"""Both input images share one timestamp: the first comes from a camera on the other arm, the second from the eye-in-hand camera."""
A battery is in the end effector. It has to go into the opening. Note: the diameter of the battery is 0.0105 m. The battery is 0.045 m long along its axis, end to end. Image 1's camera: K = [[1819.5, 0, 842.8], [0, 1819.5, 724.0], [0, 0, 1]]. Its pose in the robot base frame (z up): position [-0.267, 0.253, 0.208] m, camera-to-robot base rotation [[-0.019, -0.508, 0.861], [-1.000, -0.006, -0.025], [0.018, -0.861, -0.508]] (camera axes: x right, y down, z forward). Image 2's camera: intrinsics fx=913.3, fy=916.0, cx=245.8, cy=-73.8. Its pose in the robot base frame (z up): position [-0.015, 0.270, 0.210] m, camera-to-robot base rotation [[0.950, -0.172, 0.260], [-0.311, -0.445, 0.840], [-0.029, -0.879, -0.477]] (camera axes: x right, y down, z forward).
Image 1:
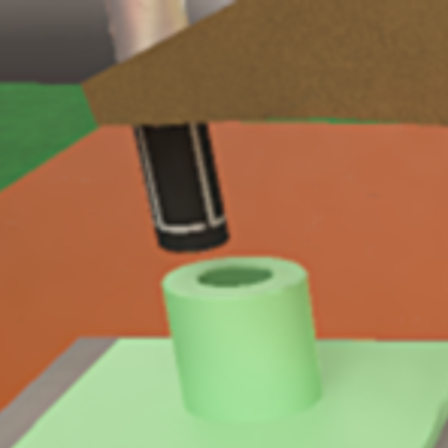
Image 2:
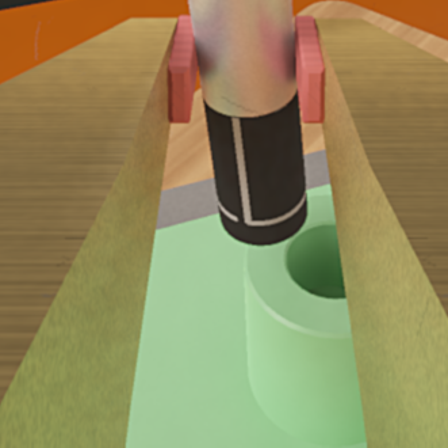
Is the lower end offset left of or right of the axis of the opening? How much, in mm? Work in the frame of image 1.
5.1 mm left

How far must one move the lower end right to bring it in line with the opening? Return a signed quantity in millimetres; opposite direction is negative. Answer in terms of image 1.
5.1

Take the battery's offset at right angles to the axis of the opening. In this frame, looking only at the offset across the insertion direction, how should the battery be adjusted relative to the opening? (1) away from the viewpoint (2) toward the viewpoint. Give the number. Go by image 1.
1

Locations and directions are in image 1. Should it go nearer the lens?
No

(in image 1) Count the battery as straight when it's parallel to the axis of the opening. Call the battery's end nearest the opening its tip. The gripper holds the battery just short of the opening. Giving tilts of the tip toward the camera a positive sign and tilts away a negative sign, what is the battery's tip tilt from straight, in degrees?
-3°

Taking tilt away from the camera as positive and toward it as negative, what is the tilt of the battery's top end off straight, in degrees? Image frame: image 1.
-3°

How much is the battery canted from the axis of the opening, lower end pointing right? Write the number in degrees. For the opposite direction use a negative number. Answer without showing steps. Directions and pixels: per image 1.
2

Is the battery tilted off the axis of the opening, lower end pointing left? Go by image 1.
no
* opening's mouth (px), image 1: (234, 275)
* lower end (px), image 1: (194, 243)
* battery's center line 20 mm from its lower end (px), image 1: (166, 108)
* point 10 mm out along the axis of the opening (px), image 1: (225, 211)
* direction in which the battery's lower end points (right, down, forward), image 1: [0.00, 0.83, 0.56]
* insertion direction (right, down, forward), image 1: [-0.02, 0.86, 0.51]
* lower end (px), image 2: (264, 213)
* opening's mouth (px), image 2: (332, 258)
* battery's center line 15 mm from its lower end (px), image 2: (253, 114)
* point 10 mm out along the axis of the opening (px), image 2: (334, 197)
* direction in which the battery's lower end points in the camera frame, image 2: [0.09, 0.88, 0.47]
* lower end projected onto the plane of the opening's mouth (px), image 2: (265, 257)
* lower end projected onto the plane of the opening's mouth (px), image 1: (202, 290)
